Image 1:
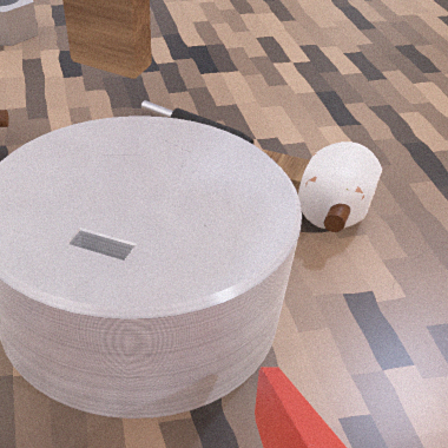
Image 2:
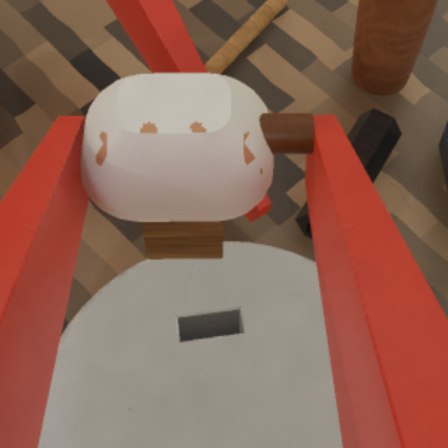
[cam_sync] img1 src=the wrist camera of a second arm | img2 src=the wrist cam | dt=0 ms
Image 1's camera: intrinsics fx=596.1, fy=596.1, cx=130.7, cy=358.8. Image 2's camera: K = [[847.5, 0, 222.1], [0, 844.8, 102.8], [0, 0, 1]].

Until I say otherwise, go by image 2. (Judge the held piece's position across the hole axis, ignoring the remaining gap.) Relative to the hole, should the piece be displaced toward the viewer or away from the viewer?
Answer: Away from the viewer
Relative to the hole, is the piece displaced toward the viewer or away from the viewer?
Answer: Toward the viewer
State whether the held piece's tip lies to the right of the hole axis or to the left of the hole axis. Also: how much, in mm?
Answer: 4.5 mm left
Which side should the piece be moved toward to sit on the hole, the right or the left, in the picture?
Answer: right
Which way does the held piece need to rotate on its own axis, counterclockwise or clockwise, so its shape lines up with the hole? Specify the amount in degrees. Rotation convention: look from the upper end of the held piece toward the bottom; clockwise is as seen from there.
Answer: 8 degrees counterclockwise
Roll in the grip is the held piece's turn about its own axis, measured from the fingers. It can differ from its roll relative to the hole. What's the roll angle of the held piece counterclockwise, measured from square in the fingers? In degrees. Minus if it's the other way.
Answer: 0
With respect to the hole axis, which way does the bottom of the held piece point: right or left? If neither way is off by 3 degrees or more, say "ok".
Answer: ok
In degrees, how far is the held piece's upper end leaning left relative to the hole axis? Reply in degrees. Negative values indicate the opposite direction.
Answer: 0
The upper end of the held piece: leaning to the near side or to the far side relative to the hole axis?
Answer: Far side
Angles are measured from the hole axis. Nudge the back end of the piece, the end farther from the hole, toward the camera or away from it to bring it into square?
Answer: Toward the camera
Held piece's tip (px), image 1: x=111, y=63
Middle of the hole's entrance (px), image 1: x=101, y=243
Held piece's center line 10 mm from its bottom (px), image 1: x=106, y=7
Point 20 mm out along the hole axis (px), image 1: x=95, y=171
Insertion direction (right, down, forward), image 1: [0.02, 0.65, 0.76]
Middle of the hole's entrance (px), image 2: x=210, y=324
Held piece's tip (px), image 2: x=185, y=247
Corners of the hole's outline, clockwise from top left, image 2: x=177, y=316, x=240, y=308, x=244, y=332, x=180, y=341
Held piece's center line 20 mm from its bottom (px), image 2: x=181, y=188
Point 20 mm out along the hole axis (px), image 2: x=209, y=290
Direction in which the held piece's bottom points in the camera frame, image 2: [0.01, 0.66, 0.75]
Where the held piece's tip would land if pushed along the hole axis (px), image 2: x=191, y=330
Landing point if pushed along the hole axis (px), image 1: x=119, y=246
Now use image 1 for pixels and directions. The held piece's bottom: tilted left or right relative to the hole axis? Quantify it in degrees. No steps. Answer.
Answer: 2 degrees right
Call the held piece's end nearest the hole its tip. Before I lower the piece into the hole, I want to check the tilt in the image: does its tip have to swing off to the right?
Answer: No
